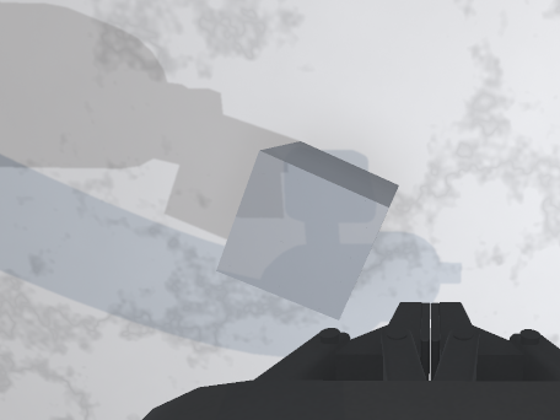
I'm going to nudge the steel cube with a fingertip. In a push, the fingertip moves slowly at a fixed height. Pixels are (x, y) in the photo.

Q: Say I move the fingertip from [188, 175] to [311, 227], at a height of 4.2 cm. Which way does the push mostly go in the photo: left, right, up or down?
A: right

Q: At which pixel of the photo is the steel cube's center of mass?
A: [318, 223]

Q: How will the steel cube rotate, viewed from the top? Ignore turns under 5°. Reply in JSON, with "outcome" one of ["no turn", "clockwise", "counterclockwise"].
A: {"outcome": "no turn"}
